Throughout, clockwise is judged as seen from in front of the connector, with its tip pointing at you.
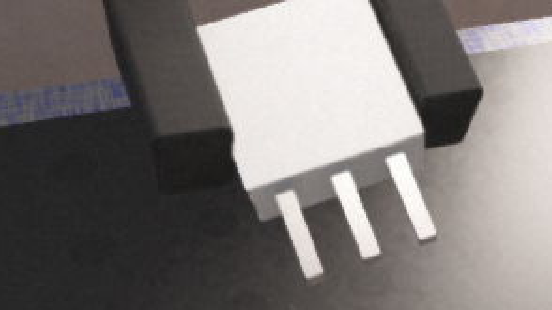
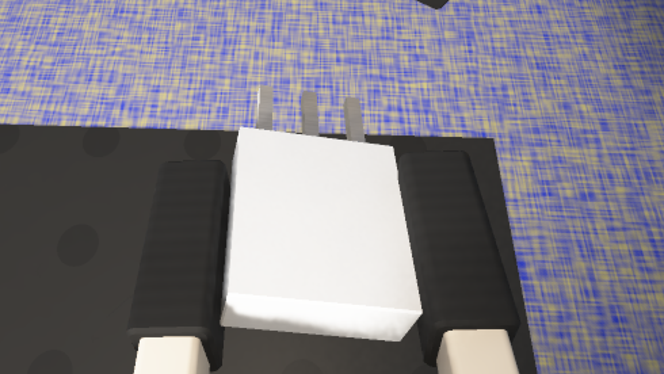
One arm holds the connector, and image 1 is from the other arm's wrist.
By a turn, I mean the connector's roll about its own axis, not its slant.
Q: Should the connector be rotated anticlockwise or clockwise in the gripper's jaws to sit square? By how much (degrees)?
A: clockwise, 15 degrees
